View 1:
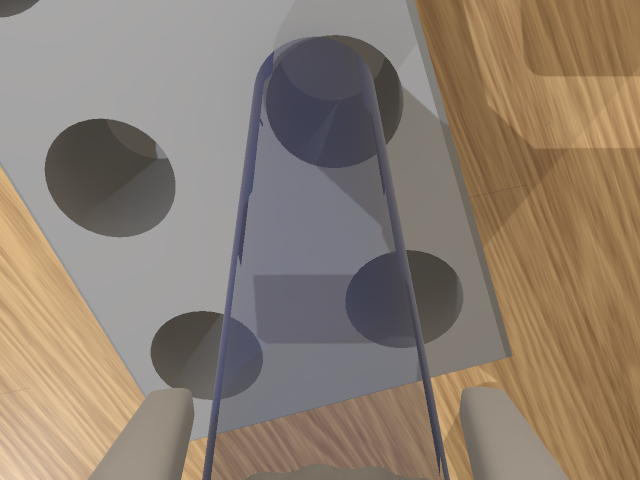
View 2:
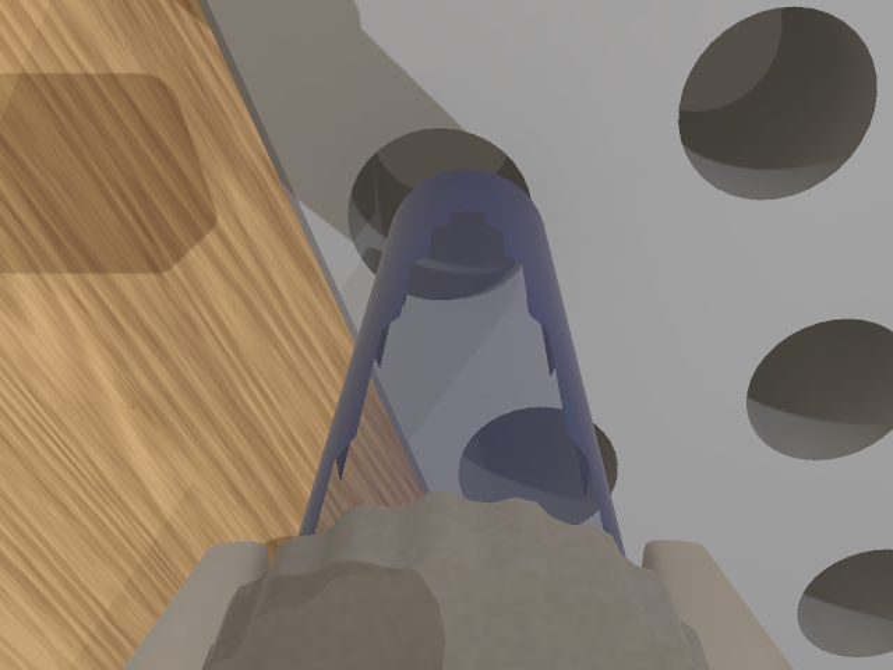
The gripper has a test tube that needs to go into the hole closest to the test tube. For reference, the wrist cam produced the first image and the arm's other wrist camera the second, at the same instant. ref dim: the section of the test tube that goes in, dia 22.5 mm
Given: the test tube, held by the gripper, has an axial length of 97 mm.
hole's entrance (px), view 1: [334, 104]
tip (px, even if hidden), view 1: [314, 93]
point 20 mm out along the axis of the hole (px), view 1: [336, 143]
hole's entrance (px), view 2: [440, 218]
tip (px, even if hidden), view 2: [467, 245]
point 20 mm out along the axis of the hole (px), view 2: [438, 279]
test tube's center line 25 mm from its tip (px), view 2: [465, 306]
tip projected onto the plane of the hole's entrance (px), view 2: [467, 238]
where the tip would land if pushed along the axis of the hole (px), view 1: [314, 89]
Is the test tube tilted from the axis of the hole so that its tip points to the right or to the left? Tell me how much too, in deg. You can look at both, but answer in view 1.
1° left
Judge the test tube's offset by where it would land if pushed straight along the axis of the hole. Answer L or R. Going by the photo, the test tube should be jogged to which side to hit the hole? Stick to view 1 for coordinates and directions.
R
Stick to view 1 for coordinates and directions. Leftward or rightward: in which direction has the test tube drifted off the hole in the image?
Leftward
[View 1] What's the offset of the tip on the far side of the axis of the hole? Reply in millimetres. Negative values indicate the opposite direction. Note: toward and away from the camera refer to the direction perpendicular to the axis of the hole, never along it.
-3
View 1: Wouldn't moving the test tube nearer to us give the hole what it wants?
No
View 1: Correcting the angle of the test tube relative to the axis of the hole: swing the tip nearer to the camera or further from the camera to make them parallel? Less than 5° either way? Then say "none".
further
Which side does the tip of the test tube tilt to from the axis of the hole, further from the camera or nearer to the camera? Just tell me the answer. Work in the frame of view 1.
nearer
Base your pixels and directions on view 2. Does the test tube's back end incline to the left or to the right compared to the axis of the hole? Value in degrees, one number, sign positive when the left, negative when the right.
1
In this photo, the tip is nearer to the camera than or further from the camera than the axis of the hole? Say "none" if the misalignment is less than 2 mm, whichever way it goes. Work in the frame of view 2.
further
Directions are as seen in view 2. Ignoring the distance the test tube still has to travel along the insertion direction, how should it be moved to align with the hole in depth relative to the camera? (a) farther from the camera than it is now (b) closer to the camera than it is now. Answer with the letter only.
b
